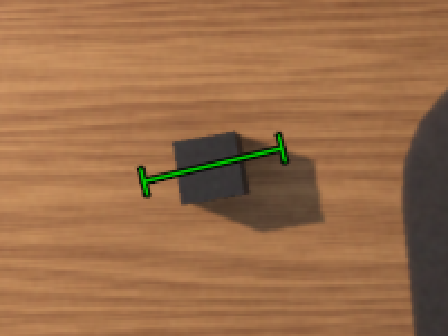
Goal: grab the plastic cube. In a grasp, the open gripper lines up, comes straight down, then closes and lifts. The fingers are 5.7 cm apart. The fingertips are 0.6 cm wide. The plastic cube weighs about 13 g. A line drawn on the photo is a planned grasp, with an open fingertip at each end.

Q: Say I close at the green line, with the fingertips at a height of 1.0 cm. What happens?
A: It's held firmly, and lifts cleanly.
